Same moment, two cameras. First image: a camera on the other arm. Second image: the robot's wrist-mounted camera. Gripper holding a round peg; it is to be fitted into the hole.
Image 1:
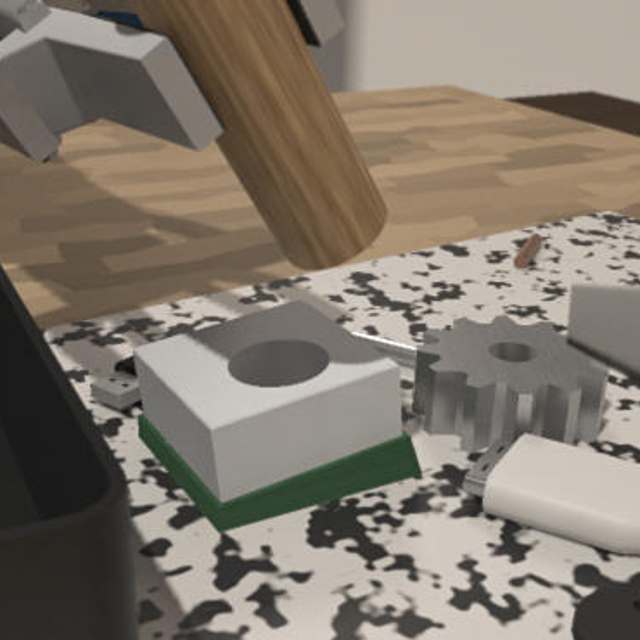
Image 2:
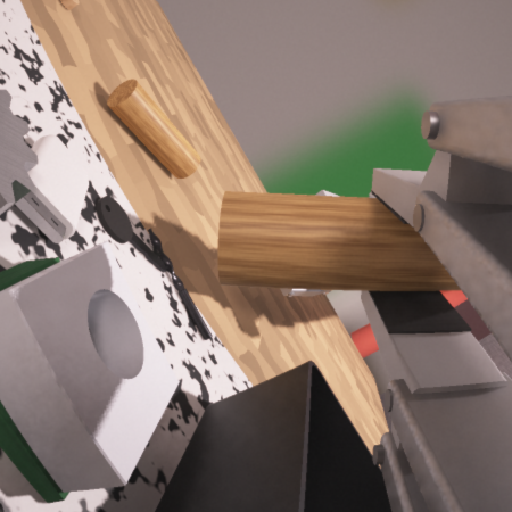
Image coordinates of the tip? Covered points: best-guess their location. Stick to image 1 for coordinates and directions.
[335, 230]
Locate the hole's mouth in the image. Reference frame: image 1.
[278, 362]
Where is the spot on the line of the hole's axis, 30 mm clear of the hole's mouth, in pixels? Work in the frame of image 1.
[266, 246]
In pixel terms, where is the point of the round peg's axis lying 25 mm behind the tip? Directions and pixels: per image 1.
[285, 141]
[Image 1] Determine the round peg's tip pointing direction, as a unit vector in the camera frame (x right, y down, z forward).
[0.41, 0.61, 0.68]
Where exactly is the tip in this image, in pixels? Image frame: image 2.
[224, 238]
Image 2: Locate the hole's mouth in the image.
[117, 333]
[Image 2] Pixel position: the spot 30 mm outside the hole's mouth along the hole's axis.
[216, 297]
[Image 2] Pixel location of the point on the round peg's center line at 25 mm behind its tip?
[318, 242]
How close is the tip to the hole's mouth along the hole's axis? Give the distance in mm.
35 mm
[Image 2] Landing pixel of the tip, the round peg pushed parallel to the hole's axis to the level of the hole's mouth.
[116, 282]
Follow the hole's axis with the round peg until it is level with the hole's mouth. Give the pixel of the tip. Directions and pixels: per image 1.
[344, 368]
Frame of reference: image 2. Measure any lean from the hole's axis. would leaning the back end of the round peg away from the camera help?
no
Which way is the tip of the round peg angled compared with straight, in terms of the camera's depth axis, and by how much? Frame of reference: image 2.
Toward the camera, 9°
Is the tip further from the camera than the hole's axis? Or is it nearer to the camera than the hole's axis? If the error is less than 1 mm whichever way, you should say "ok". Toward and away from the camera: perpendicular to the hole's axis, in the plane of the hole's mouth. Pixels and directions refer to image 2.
Further
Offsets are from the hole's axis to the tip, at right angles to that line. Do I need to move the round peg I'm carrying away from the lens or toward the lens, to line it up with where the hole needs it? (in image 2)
I need to move it toward the lens.
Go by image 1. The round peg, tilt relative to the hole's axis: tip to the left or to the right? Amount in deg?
21° right
